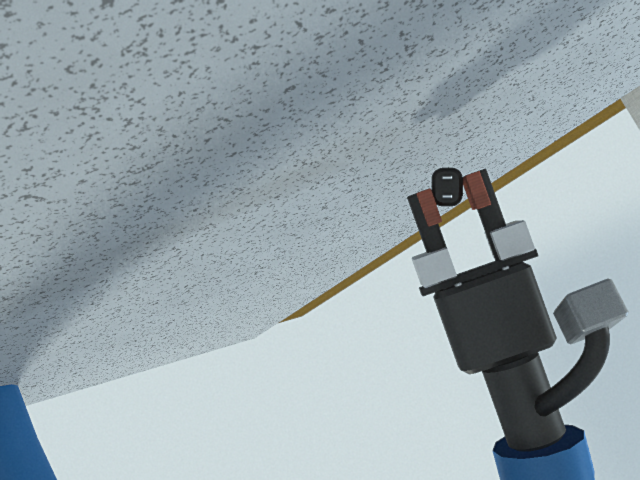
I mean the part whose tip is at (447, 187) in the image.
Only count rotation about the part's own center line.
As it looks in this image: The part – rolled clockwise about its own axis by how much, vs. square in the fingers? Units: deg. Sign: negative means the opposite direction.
+19
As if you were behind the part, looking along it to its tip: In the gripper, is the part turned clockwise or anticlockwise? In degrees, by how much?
Anticlockwise, 19 deg
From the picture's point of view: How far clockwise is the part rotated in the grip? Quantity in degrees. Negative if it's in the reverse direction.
+19
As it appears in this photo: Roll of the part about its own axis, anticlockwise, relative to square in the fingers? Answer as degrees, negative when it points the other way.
-19
